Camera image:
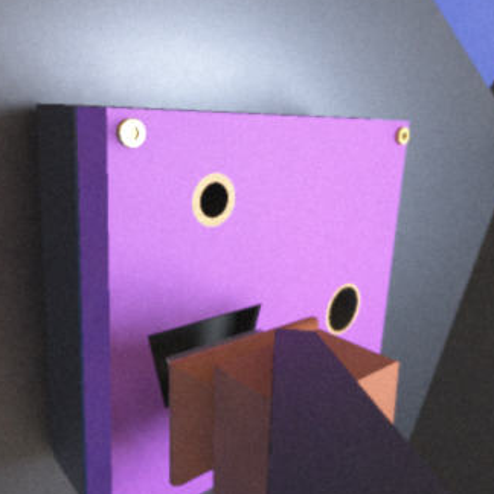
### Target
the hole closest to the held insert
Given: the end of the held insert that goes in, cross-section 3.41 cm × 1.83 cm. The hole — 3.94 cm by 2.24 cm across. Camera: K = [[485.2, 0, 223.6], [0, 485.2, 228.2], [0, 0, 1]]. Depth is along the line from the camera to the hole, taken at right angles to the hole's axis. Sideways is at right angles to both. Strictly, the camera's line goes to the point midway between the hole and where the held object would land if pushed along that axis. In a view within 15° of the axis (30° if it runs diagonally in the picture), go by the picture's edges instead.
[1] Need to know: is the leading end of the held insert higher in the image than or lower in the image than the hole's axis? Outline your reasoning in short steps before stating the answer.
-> Leading end at (213, 369), hole at (208, 355)
Gap along the axis ≈ 3.4 mm
Pushed straight in, it lands at (206, 364)
Its miss has a component of 8.5 px down in the image
Scale that way ≈ 3.43 px/mm
Offset = 8.5 / 3.43 = 2.5 mm
Answer: Lower

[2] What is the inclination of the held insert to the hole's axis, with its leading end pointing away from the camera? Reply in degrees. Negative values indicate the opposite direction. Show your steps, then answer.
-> If it were straight, the held insert would be seen about 47° from end-on
It's seen about 45° from end-on
Its tail end leans 47 - 45 = 2° toward the camera, so its leading end points away from the camera
Answer: 2

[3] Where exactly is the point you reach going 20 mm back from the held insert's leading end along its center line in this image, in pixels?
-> (259, 399)

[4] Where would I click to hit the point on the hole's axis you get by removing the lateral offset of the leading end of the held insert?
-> (215, 360)
